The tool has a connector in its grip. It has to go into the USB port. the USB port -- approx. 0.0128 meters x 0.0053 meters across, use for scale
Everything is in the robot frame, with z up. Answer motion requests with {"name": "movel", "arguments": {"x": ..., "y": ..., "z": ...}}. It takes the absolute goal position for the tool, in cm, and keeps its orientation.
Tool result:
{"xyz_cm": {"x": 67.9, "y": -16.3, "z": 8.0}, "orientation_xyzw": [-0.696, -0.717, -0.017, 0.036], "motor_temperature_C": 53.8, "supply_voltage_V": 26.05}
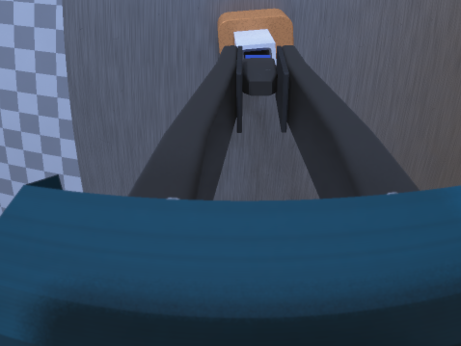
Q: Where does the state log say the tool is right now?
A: {"x": 67.9, "y": -16.3, "z": 8.0}
